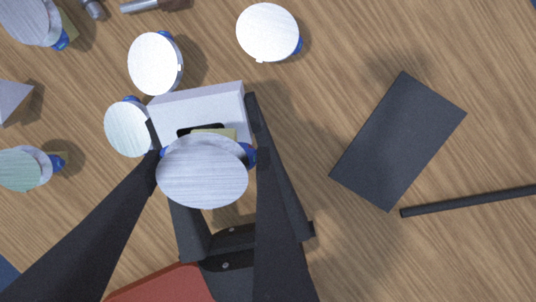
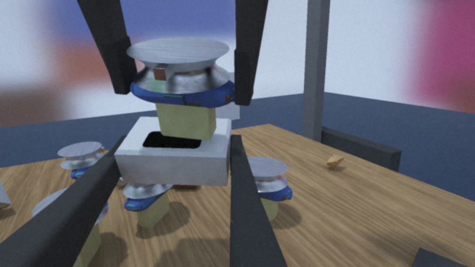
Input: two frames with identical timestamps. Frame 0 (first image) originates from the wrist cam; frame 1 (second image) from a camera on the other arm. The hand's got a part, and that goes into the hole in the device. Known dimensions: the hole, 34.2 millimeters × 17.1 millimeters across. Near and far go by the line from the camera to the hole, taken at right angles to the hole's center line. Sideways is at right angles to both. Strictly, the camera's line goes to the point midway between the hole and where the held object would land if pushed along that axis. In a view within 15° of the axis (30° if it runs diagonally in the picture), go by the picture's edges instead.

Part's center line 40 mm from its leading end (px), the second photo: (180, 65)
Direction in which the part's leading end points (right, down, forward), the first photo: [-0.01, -0.51, 0.86]
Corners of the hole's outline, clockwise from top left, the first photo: (174, 129), (223, 121), (229, 143), (182, 150)
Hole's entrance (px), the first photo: (202, 136)
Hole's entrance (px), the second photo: (173, 139)

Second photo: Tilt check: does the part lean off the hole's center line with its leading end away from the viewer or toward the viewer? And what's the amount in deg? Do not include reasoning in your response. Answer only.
0°
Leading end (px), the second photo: (189, 131)

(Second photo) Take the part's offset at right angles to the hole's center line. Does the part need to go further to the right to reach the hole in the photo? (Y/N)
N

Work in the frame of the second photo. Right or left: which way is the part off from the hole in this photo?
It's off to the right.
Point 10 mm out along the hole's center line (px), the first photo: (199, 143)
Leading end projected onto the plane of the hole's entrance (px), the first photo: (216, 133)
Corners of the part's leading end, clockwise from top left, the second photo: (170, 123), (215, 128), (210, 140), (161, 135)

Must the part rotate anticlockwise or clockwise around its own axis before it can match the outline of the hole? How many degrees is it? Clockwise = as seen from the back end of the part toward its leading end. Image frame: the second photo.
Anticlockwise, 8°

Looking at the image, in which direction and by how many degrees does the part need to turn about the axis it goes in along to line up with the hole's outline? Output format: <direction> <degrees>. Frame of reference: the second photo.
counterclockwise 8
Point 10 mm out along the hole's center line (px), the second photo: (171, 125)

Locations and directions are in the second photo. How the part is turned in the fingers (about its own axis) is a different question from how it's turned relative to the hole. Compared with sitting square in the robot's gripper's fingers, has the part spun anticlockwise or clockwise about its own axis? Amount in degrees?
0°
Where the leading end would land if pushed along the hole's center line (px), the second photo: (190, 139)
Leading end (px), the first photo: (215, 137)
